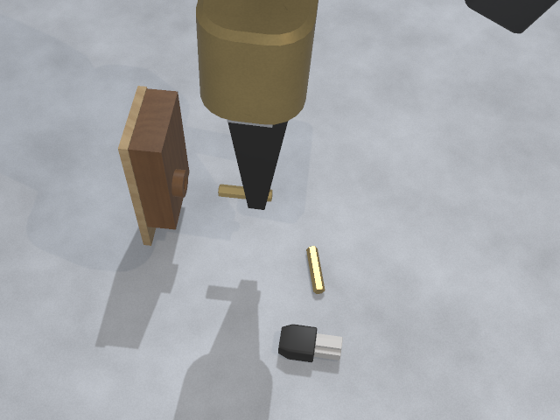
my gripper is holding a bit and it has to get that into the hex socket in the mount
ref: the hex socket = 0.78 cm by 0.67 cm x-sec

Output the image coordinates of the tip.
(218, 190)
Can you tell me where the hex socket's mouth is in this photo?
(185, 183)
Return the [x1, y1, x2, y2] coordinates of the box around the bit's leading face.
[218, 185, 219, 195]
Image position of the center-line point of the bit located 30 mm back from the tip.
(270, 195)
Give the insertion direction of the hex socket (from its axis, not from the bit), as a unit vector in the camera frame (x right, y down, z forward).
[-0.99, -0.10, 0.05]
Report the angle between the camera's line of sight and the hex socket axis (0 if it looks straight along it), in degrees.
79°
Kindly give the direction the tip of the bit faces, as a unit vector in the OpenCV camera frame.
[-0.99, -0.11, 0.05]
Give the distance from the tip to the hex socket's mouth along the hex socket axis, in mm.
20.7 mm
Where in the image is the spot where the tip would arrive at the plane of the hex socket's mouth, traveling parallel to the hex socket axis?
(183, 186)
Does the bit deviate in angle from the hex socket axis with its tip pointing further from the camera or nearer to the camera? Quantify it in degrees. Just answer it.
0°
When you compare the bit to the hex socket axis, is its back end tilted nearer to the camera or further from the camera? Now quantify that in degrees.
0°
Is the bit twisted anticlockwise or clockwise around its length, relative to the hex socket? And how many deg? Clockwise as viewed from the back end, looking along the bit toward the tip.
Can't tell exactly from this view: somewhere between 8° clockwise and 30° anticlockwise. I'd look again from closer, or from another side.
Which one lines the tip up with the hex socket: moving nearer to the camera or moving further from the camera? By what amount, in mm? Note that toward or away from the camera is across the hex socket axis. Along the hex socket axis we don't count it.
Unclear from this view: somewhere between 5.0 mm nearer and 9.0 mm further. I'd look again from closer, or from another side.
